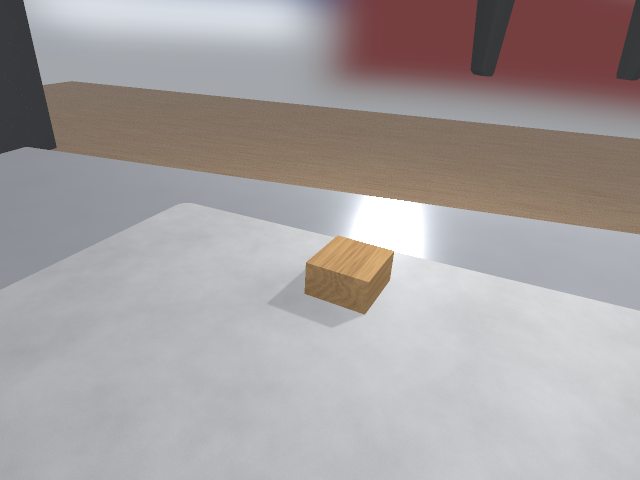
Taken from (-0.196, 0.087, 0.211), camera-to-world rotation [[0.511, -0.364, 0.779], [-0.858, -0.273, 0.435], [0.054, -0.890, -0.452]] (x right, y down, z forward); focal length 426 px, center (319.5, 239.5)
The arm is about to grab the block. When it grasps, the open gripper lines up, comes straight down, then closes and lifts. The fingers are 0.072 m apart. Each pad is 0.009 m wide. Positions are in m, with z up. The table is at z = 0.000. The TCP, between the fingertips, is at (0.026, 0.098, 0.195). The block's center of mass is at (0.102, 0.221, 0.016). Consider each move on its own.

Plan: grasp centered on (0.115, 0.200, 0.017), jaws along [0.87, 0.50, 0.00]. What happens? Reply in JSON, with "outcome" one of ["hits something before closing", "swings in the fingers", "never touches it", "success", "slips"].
{"outcome": "slips"}

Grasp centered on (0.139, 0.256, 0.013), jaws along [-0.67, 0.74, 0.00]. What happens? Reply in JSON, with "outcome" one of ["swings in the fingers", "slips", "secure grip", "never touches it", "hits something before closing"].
{"outcome": "never touches it"}

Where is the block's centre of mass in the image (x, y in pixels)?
(350, 271)
